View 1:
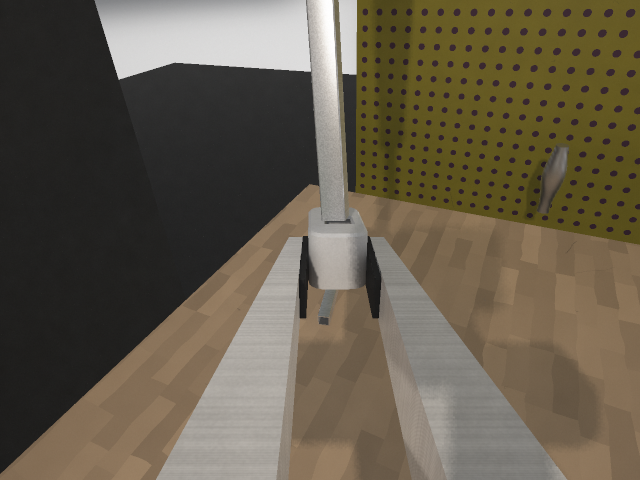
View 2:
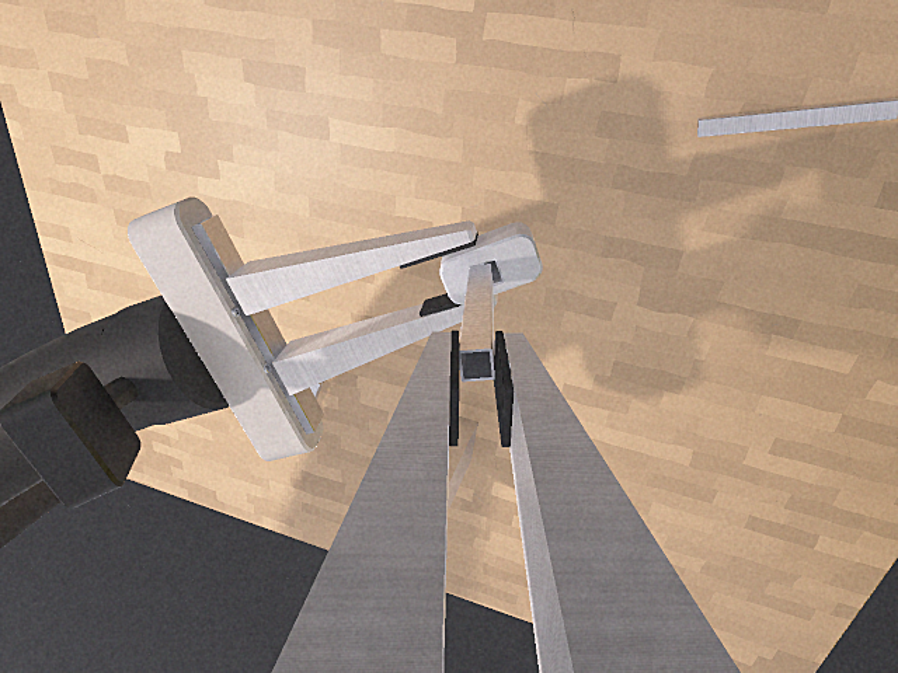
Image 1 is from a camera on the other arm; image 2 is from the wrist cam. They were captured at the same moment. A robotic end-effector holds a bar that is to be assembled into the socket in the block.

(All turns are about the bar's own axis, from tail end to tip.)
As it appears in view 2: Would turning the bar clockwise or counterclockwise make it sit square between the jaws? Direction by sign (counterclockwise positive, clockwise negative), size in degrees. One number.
-7
